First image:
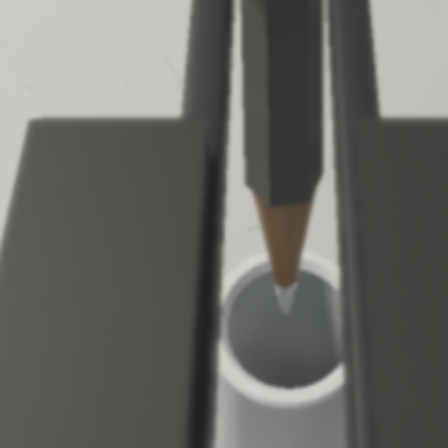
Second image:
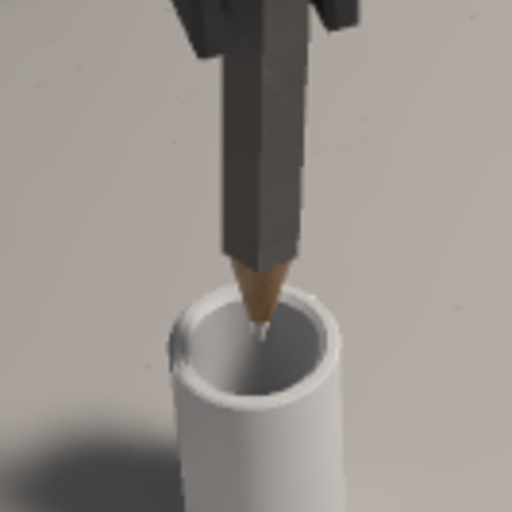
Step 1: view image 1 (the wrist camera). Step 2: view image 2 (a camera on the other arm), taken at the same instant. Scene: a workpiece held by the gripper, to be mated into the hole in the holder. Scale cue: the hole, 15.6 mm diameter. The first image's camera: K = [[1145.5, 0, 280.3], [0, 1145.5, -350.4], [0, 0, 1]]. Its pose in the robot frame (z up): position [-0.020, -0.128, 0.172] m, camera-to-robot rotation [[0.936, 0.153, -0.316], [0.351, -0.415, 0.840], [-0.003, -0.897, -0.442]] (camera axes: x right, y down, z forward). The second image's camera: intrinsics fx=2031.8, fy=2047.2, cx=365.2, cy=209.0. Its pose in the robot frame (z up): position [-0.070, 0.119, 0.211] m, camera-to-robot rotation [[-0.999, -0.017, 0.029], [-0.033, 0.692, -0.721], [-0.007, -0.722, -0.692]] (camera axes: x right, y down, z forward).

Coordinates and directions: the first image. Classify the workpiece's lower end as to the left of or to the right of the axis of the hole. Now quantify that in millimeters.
Left, 0.5 mm
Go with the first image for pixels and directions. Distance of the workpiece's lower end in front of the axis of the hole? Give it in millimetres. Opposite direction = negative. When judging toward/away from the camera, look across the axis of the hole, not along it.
-0.6
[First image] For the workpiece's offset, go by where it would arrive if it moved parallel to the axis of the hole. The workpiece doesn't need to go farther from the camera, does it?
No, it doesn't.
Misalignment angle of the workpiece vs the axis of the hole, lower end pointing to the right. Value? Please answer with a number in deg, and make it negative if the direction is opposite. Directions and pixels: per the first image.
0
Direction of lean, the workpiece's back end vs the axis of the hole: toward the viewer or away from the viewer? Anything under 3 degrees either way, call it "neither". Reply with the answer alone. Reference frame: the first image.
Away
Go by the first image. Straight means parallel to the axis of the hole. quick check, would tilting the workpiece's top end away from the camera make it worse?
yes
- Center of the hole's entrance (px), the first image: [289, 321]
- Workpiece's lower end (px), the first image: [285, 310]
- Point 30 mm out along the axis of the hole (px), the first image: [289, 150]
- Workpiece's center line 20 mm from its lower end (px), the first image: [284, 177]
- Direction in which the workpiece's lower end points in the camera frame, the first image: [0.01, 0.96, 0.29]
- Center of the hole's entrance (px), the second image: [254, 341]
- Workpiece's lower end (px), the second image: [259, 337]
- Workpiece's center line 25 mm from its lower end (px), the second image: [262, 207]
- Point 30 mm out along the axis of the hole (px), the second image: [241, 150]
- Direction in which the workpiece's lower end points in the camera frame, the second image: [-0.05, 0.60, 0.80]
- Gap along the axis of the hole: 1.1 mm
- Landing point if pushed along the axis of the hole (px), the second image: [259, 343]
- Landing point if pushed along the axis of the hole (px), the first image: [285, 316]
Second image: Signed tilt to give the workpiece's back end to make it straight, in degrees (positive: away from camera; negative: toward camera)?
+9°
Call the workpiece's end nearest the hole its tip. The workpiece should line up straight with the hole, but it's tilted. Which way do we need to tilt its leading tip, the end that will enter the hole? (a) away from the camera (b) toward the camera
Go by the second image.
b
